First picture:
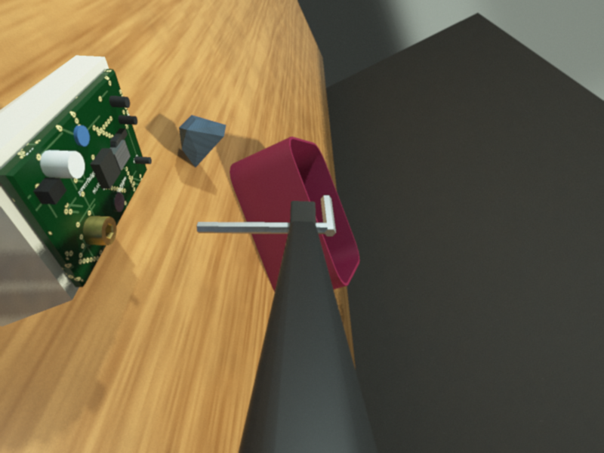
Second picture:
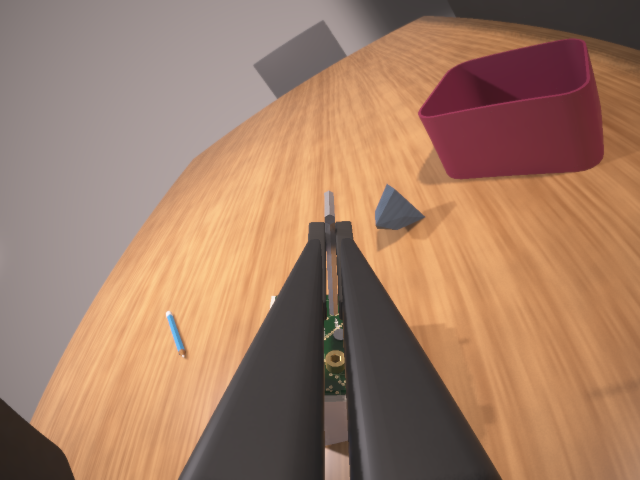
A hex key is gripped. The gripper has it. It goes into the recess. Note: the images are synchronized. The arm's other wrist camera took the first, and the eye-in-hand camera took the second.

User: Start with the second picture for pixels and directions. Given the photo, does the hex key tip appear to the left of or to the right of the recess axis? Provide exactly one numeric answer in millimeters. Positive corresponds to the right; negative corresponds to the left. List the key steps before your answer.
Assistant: Tip at [333, 312], recess at [335, 358]
Gap along the axis ≈ 28.1 mm
Pushed straight in, it lands at [334, 353]
Its miss has a component of 0.7 px to the left
Scale that way ≈ 2.19 px/mm
Offset = 0.7 / 2.19 = 0.3 mm
=> -0.3
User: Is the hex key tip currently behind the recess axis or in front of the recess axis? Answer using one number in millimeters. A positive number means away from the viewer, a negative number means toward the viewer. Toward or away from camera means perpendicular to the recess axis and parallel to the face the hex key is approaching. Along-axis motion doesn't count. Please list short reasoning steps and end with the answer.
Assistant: The second picture: tip at [333, 312], recess at [335, 358]
The first picture: tip at [197, 227], recess at [109, 231]
Let g be the gap along the axis, d the offset away from the second picture's camera, and s the offset to the right in the second picture
s ≈ -0.3 mm
In the second picture it looks 18.4 mm out along the axis: 0.58 g + 0.82 d = 18.4
In the first picture it looks 25.7 mm out along the axis: 0.89 g + 0.31 d + 0.33 s = 25.7
Solving: g = 28.1 mm, d = 2.6 mm
=> 2.6
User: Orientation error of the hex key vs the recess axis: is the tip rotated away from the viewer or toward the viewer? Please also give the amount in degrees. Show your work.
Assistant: If it were straight, the hex key would be seen about 43° from end-on
It's seen about 44° from end-on
Its back end leans 44 - 43 = 1° away from the viewer, so its tip points toward the viewer
=> toward, 1°
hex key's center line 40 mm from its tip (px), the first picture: [316, 228]
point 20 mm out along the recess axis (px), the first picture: [171, 233]
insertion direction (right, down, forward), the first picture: [-1.00, -0.04, -0.04]
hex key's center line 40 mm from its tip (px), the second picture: [330, 228]
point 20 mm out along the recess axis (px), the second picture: [334, 330]
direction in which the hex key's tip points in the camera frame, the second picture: [0.04, 0.83, 0.56]
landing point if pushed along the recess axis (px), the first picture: [112, 224]
